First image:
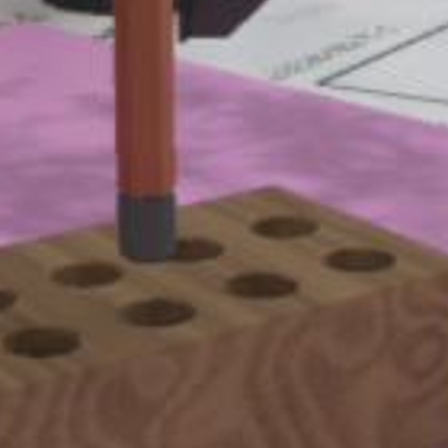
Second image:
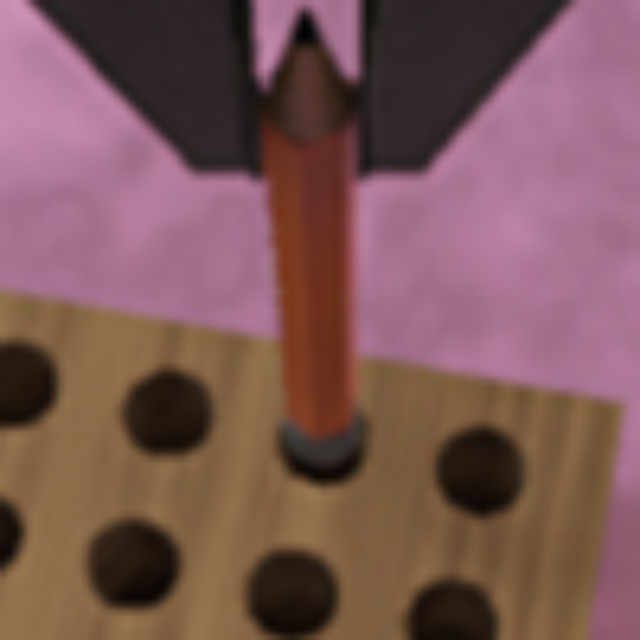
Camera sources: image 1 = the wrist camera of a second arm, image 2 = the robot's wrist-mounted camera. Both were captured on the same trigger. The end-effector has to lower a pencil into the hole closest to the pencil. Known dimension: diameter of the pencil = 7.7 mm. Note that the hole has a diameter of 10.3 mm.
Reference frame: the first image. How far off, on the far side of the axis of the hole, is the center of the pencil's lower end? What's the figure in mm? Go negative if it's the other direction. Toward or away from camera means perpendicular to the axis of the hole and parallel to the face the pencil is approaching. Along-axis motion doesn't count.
0.9
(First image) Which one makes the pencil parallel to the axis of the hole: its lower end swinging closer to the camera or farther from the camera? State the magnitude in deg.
0°
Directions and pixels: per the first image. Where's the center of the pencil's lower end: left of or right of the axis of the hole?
left
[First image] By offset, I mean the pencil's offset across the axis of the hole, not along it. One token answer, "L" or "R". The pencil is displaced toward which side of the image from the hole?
L
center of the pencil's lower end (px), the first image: (147, 256)
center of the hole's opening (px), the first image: (154, 311)
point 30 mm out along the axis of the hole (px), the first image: (152, 92)
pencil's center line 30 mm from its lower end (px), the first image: (143, 34)
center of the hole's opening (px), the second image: (324, 441)
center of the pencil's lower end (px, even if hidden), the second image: (322, 432)
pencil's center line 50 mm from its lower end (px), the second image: (315, 260)
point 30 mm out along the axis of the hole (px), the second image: (319, 350)
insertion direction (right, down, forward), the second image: [0.01, 0.31, 0.95]
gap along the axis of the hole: 7.4 mm
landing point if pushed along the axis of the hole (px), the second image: (323, 453)
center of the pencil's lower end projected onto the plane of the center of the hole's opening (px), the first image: (148, 308)
